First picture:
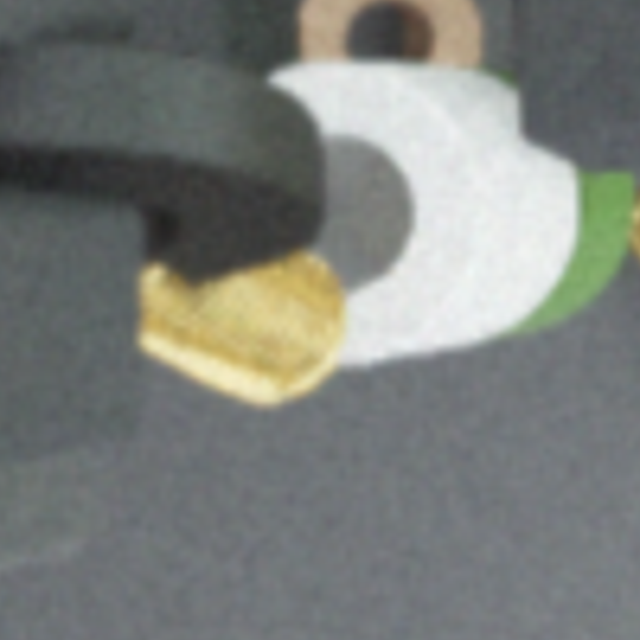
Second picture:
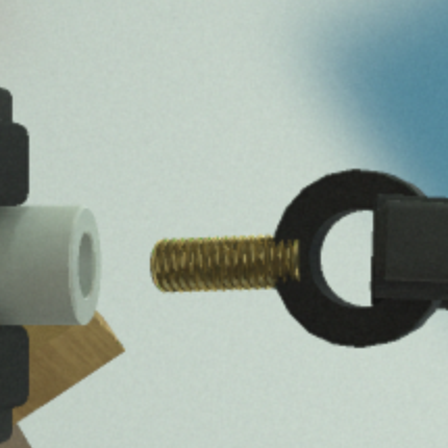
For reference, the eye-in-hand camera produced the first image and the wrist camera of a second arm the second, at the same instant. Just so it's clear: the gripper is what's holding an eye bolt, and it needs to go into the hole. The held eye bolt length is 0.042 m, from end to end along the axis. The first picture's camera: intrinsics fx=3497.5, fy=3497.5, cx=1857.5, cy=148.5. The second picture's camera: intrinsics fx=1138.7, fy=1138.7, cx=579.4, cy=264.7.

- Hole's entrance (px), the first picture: (330, 213)
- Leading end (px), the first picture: (275, 327)
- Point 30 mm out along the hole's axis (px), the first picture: (73, 232)
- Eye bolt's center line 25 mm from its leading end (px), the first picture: (59, 202)
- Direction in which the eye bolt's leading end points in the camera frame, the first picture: [-0.05, 0.27, 0.96]
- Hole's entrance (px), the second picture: (87, 265)
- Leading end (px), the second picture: (162, 265)
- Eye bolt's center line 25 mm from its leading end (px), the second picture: (331, 259)
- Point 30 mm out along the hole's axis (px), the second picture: (311, 265)
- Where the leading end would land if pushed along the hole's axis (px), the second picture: (97, 266)
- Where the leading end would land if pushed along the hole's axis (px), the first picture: (341, 317)
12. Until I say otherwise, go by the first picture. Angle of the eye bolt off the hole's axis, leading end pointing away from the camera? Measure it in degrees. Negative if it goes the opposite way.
2
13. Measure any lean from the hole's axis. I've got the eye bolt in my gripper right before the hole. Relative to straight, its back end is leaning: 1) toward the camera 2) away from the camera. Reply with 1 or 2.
1
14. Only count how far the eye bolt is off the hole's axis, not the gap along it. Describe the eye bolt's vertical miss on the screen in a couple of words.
Too far down
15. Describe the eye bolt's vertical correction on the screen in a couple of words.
Move it up
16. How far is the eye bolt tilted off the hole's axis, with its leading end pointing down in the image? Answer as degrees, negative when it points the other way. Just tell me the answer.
16
